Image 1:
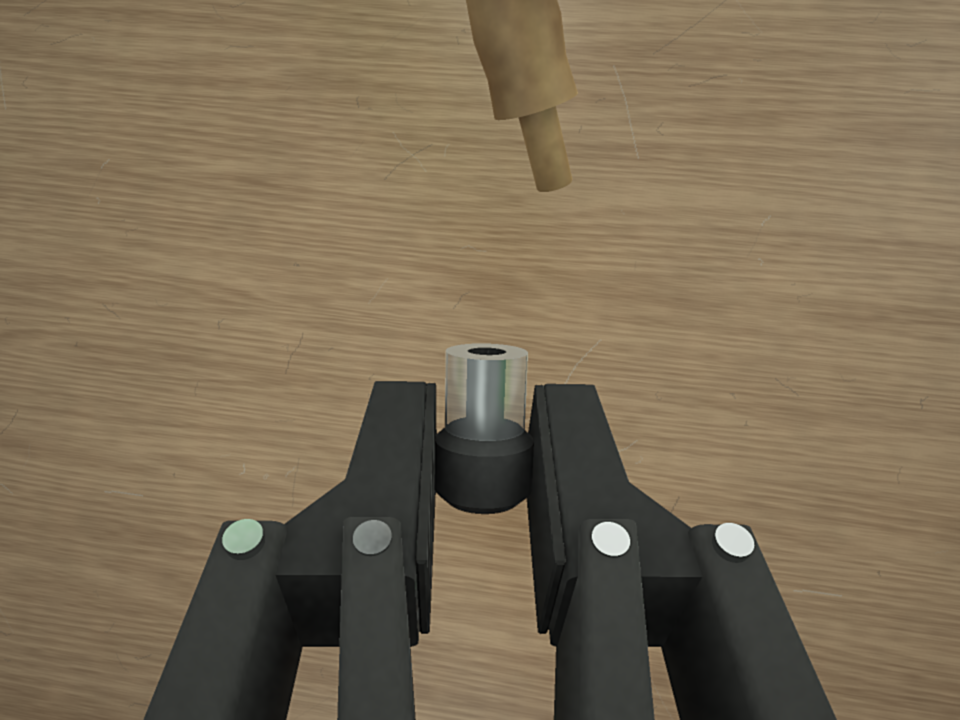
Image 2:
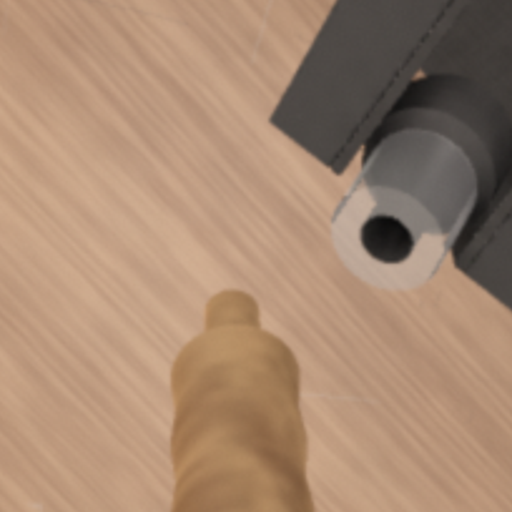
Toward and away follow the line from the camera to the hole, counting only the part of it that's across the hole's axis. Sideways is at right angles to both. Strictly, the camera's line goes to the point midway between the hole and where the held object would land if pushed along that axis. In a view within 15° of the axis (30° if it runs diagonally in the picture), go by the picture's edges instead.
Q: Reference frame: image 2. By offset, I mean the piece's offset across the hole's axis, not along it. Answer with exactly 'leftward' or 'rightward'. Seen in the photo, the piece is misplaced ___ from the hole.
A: leftward
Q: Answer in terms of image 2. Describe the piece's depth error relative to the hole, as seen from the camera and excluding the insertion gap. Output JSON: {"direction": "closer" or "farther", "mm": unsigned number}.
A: {"direction": "closer", "mm": 1.7}
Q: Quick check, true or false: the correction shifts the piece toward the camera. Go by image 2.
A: False
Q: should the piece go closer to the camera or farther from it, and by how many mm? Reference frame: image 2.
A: farther from the camera, 1.7 mm
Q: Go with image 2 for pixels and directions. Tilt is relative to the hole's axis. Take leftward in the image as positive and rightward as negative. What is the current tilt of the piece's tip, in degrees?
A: 20°
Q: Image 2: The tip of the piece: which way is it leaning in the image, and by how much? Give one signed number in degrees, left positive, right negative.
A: 20°
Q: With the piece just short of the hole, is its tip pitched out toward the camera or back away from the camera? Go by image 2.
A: Back away from the camera
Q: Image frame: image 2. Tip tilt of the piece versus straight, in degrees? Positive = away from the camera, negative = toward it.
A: +15°
